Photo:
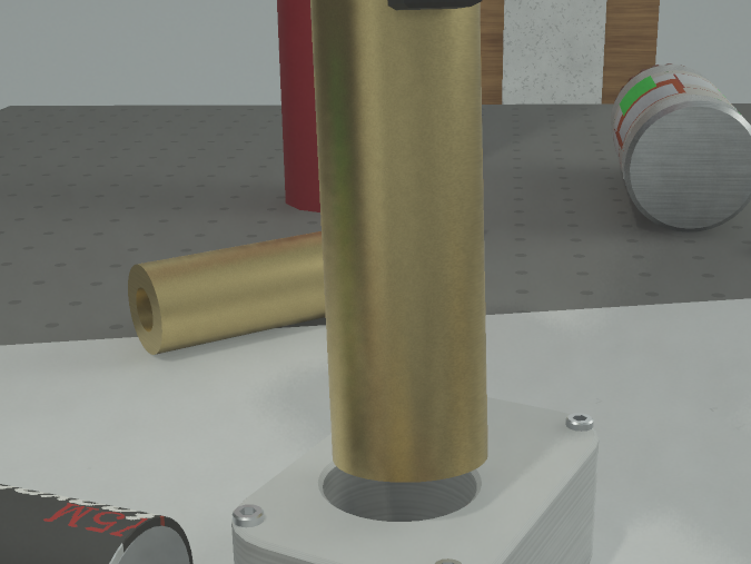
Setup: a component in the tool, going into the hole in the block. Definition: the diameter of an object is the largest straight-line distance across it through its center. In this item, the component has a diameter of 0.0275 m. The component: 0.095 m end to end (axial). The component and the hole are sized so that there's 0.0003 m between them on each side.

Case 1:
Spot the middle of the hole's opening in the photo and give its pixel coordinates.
(399, 480)
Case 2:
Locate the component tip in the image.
(409, 455)
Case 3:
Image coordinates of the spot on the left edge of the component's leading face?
(332, 457)
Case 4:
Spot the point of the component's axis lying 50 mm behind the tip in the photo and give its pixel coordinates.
(400, 172)
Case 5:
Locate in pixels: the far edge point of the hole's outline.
(399, 446)
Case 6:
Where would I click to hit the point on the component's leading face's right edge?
(487, 453)
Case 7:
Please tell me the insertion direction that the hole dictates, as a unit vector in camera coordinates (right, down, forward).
[0.02, 0.94, 0.34]
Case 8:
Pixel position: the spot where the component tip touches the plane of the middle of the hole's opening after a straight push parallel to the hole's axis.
(410, 490)
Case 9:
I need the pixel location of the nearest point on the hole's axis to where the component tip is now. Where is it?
(399, 446)
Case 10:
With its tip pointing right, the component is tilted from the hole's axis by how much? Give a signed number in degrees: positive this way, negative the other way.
+1
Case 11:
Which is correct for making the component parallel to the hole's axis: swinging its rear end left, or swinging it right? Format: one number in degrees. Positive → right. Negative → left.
+1
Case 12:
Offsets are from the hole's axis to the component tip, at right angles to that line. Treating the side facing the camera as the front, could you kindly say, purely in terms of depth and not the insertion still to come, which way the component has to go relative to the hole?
Toward the back
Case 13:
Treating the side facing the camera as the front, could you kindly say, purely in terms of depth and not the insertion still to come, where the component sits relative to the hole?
In front of it
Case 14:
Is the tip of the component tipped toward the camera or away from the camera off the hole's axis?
Toward
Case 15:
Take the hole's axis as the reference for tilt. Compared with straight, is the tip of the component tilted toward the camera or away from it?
The tip is tilted 8° toward the camera.
